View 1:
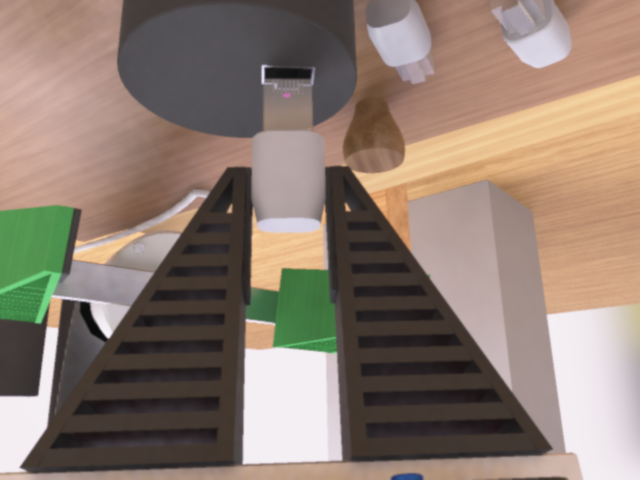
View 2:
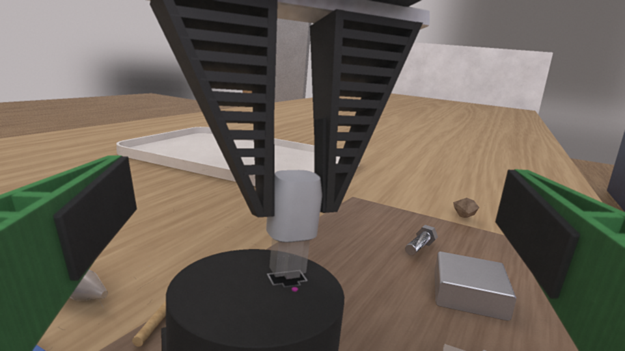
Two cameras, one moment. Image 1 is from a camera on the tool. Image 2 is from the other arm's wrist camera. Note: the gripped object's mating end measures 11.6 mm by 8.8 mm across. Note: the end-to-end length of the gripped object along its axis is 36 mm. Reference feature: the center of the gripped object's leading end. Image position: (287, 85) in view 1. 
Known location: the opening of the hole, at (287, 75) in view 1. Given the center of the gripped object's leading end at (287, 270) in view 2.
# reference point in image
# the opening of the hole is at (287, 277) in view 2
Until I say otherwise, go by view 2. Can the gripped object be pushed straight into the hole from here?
Not yet. Swing the gripped object's rear end 2 degrees further from the camera, pivoting on its tip. Twist it 3 degrees clockwise, as seen from its rear end. Then push it straight in.
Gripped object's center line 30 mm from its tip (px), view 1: (288, 200)
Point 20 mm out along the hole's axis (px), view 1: (288, 148)
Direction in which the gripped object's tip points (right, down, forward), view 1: [-0.02, -0.97, 0.26]
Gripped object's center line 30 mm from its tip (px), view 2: (295, 192)
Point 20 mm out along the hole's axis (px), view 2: (291, 226)
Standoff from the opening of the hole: 2.8 mm
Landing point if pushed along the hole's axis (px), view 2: (287, 277)
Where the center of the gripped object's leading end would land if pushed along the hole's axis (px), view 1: (287, 75)
